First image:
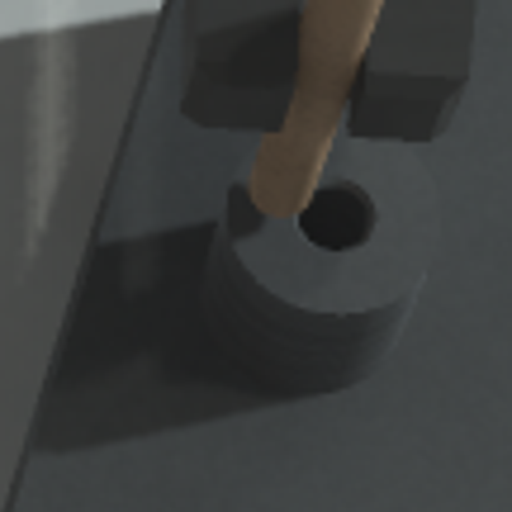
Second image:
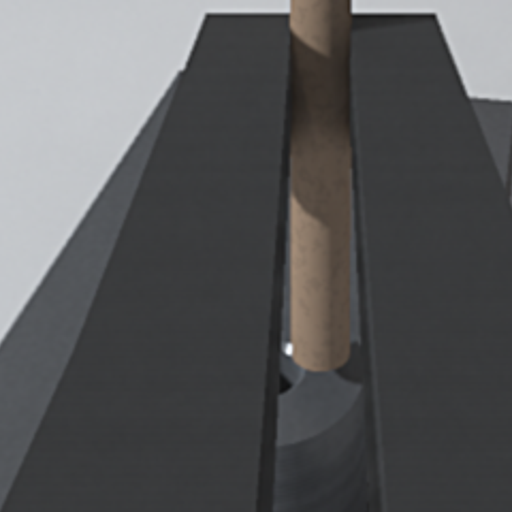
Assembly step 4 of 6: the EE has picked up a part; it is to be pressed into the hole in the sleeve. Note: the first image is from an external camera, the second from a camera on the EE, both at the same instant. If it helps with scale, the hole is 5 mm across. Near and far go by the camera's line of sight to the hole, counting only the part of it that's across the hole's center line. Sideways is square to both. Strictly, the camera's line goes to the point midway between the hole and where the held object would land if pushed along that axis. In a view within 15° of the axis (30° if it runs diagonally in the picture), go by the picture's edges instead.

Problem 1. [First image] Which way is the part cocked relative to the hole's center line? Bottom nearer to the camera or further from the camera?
Further
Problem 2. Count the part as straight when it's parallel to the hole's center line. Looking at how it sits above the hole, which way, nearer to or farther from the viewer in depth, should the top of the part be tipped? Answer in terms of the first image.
Away from the viewer
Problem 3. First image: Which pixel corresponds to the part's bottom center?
[280, 186]
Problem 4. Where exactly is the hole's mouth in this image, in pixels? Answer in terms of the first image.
[334, 215]
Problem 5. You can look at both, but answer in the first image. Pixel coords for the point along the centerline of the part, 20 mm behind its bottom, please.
[319, 73]
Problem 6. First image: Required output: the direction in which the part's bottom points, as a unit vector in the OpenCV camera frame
[0.02, 0.14, 0.99]
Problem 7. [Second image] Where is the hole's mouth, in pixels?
[268, 367]
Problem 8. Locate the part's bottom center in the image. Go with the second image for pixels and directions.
[320, 351]
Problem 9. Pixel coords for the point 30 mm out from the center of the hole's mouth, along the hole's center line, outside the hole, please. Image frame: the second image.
[252, 28]
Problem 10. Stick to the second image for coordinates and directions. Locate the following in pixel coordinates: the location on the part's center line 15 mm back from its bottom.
[320, 174]
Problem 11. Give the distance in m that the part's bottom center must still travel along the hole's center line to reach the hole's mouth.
0.0021 m
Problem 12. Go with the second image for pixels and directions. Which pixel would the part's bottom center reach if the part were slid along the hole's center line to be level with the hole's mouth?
[321, 373]
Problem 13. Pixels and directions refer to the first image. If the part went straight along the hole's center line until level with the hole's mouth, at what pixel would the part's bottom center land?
[275, 200]
